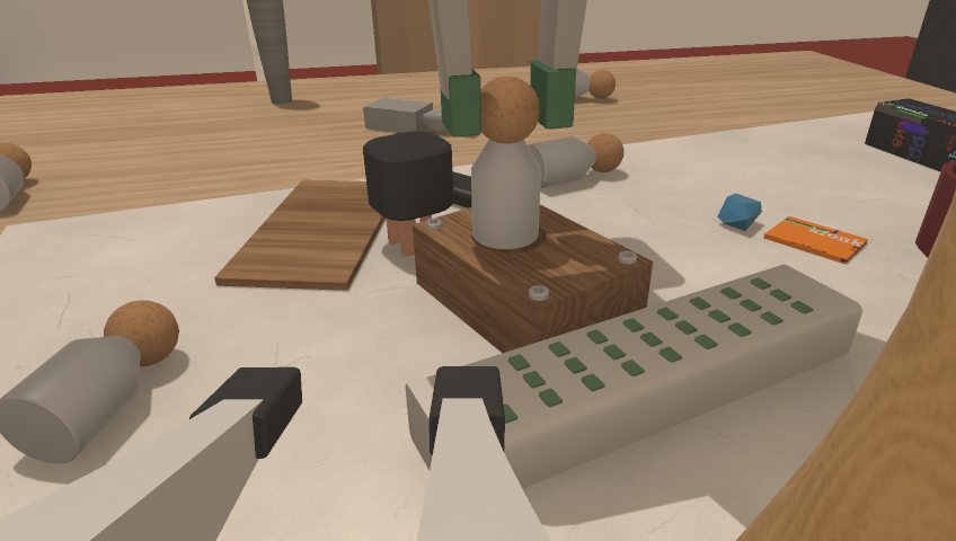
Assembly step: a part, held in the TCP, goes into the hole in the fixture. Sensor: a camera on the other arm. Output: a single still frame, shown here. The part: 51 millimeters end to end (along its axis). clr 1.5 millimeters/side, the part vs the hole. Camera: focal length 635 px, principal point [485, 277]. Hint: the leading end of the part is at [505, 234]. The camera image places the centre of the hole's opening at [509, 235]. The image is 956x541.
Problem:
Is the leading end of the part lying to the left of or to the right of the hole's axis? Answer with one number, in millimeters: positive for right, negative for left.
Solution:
-1
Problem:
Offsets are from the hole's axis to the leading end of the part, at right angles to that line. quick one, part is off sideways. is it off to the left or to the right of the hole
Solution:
to the left
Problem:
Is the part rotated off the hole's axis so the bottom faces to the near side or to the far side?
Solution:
Far side
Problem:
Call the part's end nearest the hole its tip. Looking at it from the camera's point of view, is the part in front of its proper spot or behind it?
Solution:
front
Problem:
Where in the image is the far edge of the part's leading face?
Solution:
[505, 220]
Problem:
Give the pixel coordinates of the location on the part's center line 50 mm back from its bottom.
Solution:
[507, 80]
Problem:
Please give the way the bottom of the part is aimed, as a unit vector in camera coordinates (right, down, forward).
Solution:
[0.00, 0.85, 0.53]
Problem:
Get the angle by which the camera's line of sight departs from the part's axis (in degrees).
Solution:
62°
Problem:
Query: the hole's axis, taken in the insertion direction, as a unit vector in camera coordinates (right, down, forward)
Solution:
[0.01, 0.86, 0.50]
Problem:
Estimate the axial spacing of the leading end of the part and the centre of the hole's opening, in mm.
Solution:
1 mm
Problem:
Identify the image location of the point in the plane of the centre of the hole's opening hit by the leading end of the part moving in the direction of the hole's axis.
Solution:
[505, 238]
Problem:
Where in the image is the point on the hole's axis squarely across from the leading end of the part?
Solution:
[509, 231]
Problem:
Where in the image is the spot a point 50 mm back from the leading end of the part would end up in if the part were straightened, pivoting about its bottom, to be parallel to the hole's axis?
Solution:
[506, 79]
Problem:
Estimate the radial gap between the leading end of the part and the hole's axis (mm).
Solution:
2 mm
